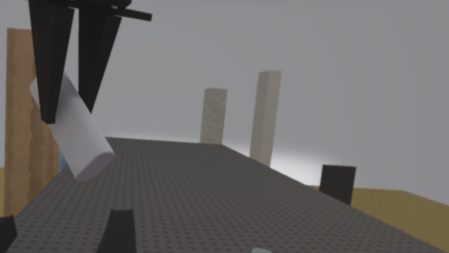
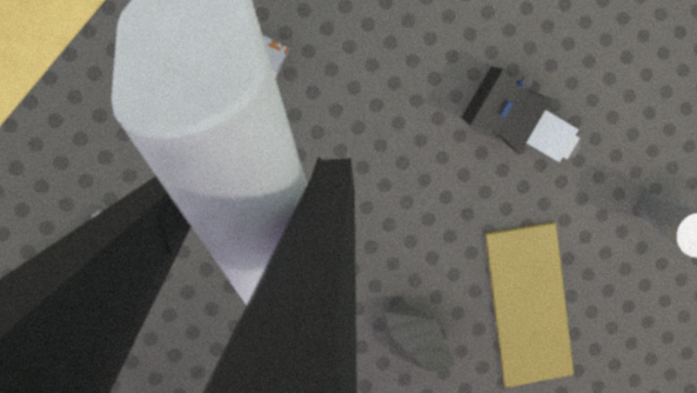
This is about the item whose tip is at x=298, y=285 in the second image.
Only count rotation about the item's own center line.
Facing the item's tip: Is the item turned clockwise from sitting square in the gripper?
yes
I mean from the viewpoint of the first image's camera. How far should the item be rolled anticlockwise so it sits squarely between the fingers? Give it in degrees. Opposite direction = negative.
19
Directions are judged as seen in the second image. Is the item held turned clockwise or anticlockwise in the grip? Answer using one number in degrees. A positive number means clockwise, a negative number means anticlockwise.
-19
